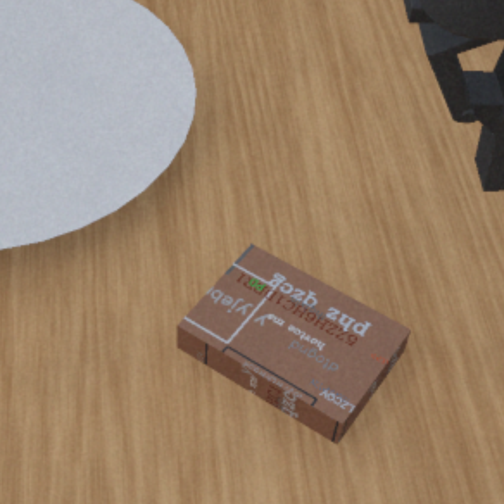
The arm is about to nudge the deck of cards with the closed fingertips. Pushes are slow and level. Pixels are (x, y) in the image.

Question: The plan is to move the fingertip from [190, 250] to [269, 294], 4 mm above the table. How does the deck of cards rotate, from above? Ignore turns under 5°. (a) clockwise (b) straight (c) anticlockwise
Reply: a

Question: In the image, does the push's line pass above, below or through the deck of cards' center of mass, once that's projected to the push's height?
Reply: Above it

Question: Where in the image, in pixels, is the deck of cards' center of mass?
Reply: [292, 338]

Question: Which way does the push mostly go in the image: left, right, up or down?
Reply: right
